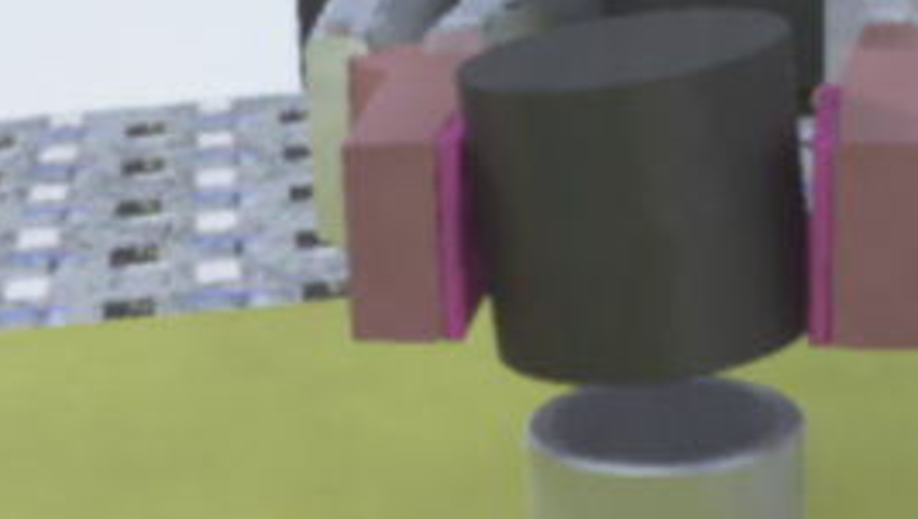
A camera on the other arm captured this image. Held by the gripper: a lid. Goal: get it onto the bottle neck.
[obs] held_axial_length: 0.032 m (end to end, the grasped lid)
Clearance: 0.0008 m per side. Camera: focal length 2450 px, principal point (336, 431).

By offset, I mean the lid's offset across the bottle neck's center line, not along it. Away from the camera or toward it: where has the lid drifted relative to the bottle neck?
Away from it
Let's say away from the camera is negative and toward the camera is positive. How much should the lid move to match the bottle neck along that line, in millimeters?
+4 mm
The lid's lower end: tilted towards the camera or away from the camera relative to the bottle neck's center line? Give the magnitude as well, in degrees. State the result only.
Towards, 0.1°
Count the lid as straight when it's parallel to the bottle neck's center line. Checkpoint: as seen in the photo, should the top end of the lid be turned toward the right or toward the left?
right
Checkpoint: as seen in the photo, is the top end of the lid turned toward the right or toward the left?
left
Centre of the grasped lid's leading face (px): (656, 331)
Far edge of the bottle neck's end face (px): (662, 374)
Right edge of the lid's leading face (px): (819, 311)
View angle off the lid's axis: 71.9°
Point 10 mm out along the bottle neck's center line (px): (660, 331)
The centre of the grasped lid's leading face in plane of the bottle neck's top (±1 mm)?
No
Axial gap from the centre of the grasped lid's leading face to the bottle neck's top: 9 mm
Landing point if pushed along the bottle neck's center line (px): (659, 406)
